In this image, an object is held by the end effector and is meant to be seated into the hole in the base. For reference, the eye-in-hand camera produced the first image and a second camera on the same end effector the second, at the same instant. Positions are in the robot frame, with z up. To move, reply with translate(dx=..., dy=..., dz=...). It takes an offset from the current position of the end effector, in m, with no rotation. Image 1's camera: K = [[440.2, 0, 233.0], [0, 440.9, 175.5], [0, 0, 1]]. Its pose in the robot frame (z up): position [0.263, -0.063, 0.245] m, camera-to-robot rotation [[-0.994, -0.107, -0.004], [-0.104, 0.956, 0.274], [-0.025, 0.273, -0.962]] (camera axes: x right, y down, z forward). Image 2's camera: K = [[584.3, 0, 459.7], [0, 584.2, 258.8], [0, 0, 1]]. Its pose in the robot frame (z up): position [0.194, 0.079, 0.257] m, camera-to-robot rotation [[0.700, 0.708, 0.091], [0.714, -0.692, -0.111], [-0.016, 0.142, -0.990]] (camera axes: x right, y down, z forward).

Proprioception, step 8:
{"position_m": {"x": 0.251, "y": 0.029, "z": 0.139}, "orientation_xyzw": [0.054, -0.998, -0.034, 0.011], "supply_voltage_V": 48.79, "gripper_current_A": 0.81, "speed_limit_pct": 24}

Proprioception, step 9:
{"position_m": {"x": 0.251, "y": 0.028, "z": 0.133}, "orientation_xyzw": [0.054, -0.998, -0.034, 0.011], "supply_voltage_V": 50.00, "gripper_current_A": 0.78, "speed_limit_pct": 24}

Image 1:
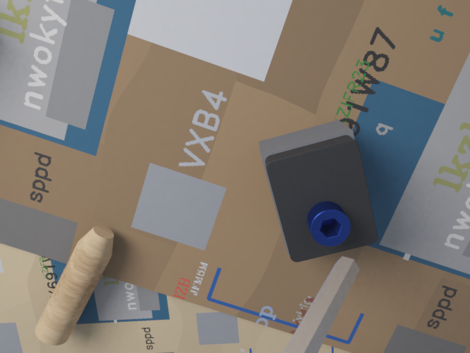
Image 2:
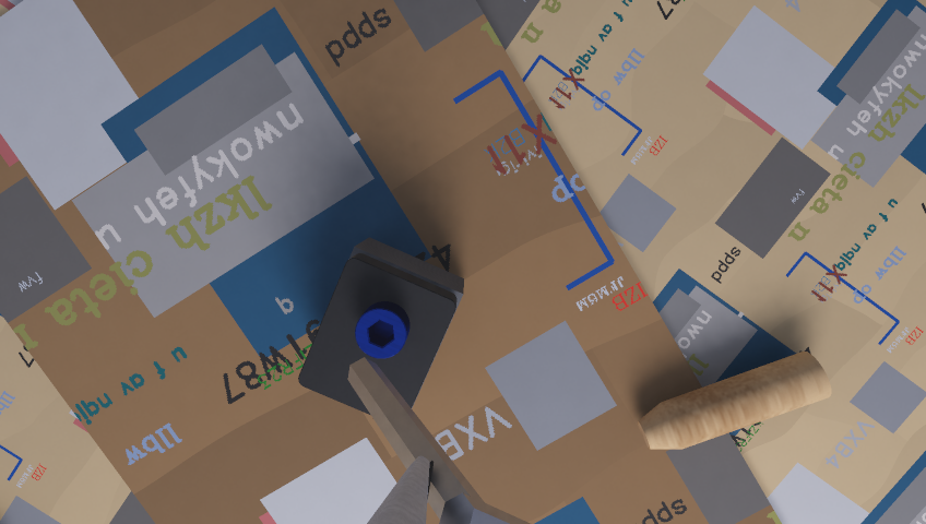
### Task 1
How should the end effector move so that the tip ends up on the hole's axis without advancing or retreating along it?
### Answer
translate(dx=-0.001, dy=0.000, dz=0.000)

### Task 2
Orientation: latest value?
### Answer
[0.054, -0.998, -0.034, 0.011]
